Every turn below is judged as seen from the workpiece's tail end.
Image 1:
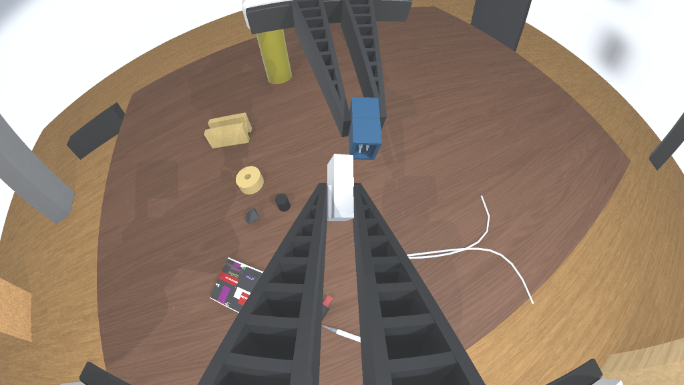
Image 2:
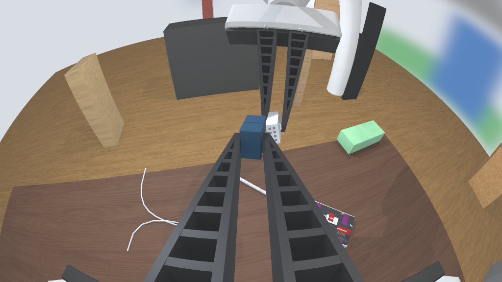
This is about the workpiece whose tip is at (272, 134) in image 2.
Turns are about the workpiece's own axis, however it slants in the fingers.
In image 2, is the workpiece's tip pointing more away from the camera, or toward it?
toward
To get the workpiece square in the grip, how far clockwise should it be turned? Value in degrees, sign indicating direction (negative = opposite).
-13.8
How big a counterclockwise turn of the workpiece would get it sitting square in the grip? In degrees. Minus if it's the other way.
13.8
